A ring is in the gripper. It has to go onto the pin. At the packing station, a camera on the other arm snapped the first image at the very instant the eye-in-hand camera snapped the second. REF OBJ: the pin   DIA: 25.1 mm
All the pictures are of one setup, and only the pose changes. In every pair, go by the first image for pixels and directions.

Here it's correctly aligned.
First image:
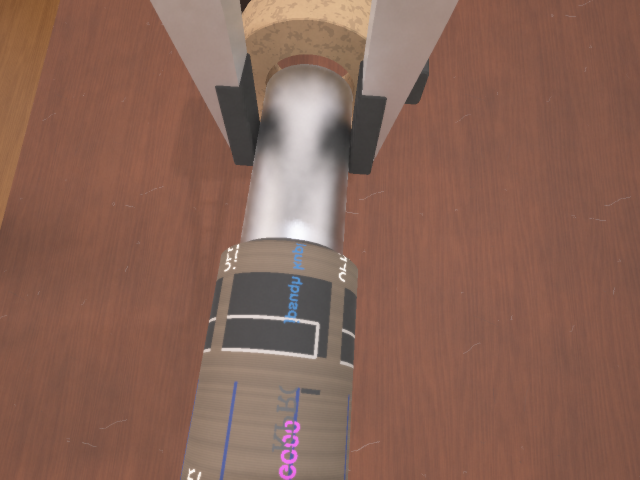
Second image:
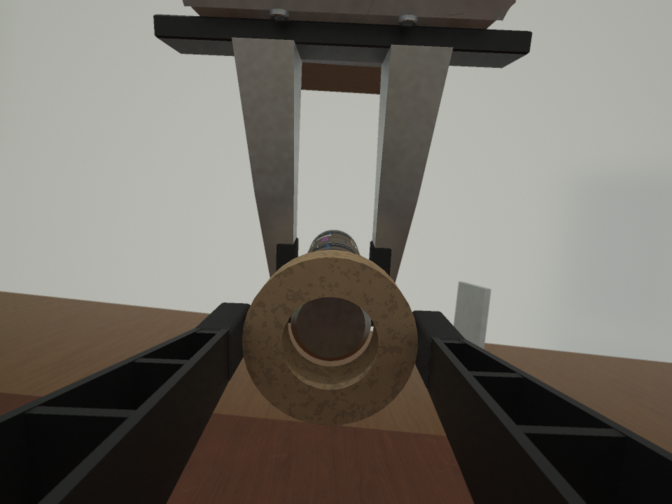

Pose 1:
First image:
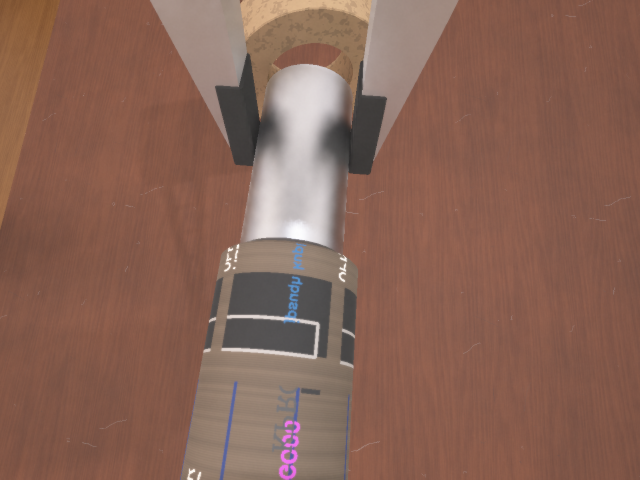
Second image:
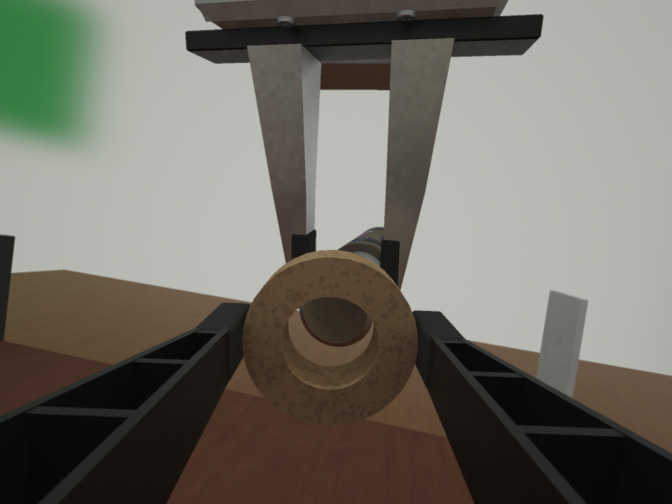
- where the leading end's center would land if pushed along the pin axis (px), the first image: [308, 98]

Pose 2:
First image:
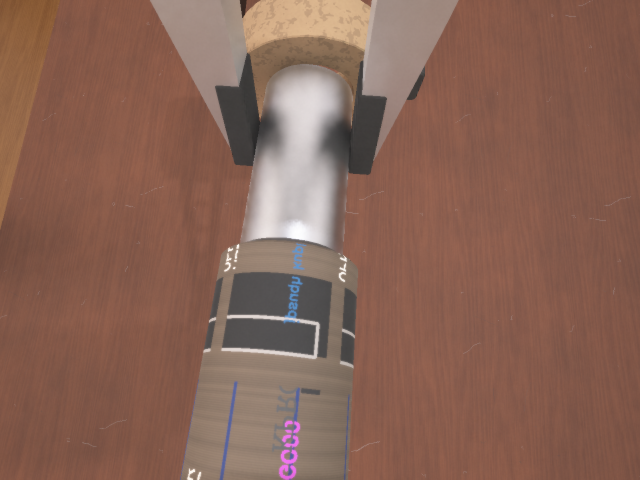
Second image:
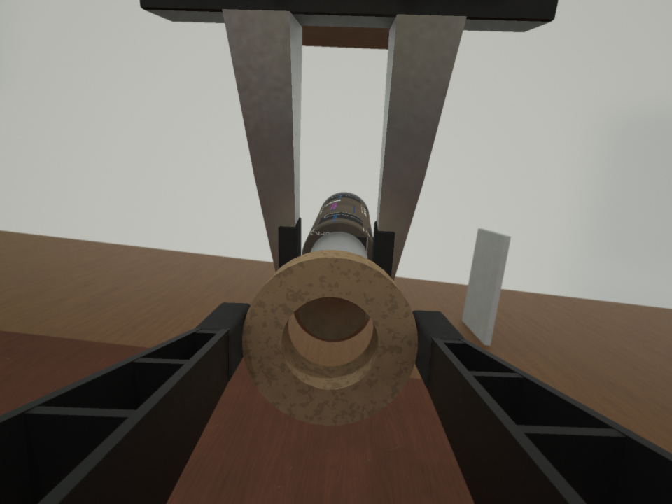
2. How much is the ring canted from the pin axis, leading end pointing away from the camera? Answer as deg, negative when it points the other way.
8
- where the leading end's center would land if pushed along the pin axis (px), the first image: [309, 102]

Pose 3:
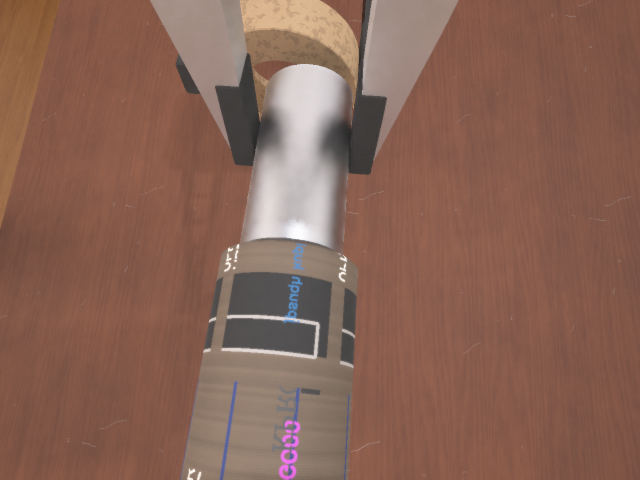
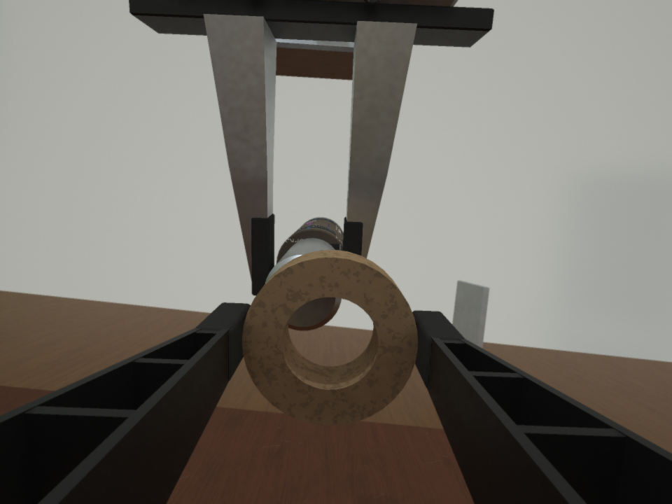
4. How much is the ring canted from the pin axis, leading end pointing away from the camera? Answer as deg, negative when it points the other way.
0
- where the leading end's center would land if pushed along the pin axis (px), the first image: [279, 108]

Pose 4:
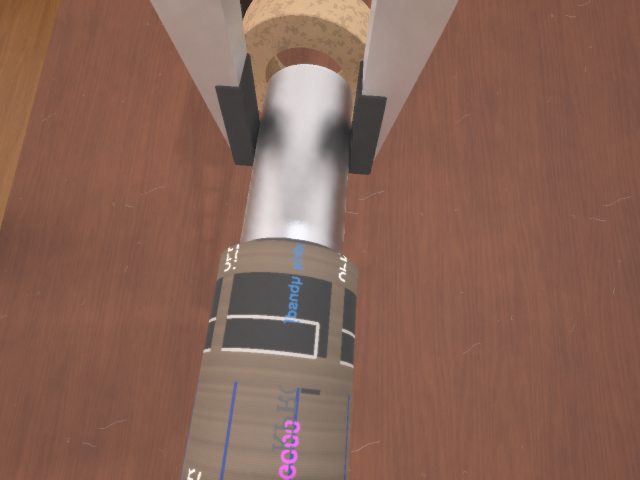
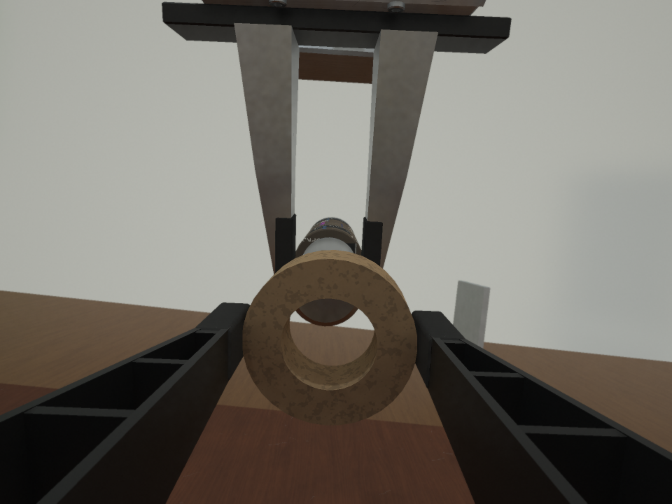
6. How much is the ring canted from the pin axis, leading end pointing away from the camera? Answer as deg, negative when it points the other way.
-1
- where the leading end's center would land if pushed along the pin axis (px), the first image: [302, 110]
